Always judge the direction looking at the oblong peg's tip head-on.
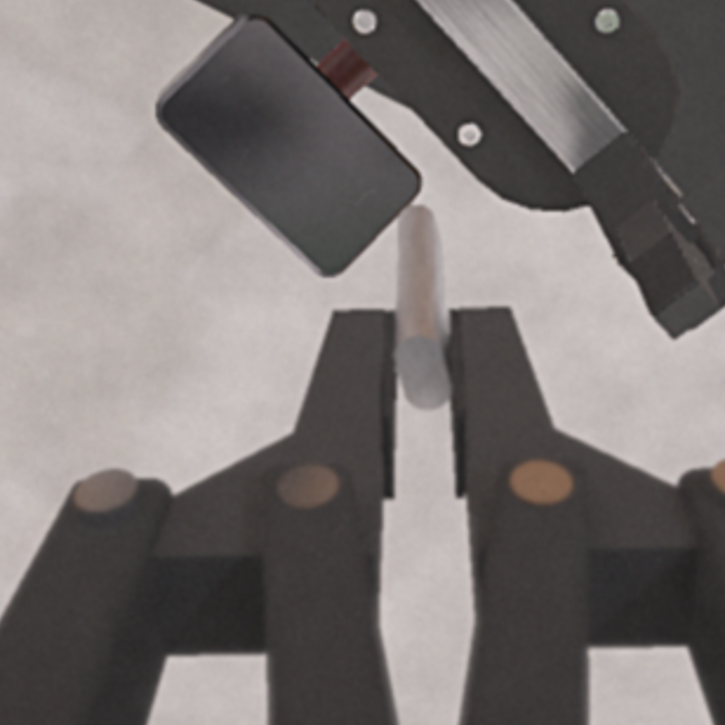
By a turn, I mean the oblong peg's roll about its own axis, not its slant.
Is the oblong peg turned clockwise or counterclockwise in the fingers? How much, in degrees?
12° clockwise
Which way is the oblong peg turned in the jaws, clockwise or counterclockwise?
clockwise
